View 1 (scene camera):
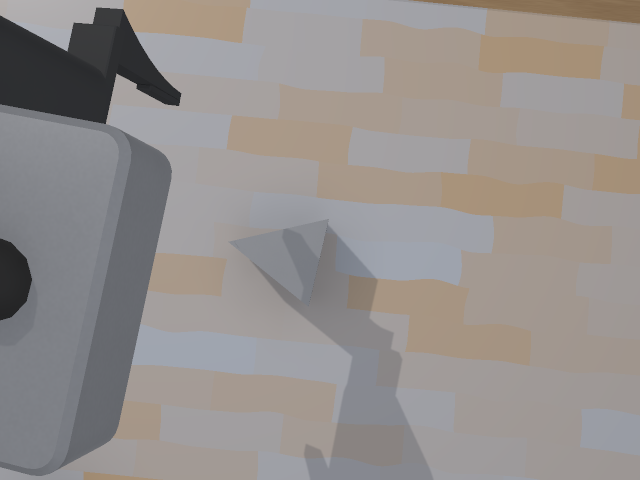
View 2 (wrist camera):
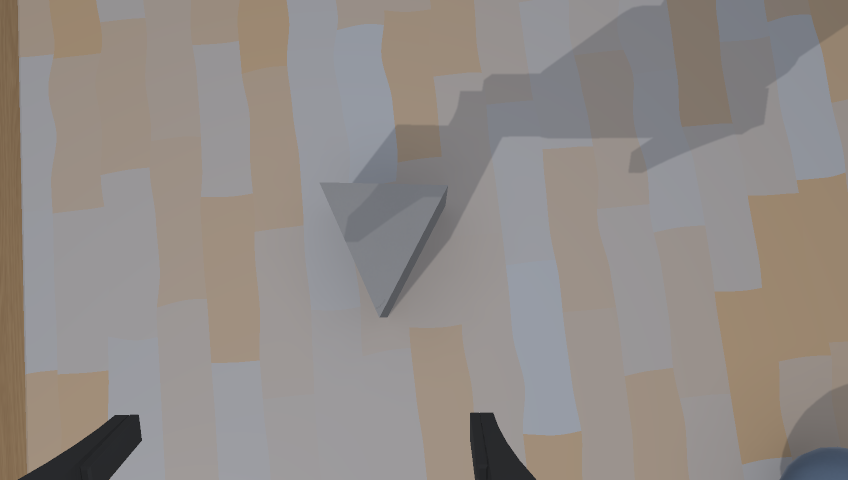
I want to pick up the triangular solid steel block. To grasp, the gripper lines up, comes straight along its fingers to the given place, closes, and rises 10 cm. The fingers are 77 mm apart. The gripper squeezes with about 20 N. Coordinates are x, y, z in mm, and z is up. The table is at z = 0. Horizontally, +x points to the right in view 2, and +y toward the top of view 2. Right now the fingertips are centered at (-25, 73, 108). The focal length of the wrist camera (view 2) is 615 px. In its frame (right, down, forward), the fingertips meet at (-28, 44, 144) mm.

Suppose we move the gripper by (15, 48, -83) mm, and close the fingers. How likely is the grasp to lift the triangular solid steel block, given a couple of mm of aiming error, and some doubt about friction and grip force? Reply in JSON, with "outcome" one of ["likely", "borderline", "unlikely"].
{"outcome": "borderline"}

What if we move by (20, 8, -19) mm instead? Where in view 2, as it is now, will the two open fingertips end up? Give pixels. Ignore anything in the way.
(250, 384) and (539, 382)

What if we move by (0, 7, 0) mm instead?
(143, 394) and (469, 392)
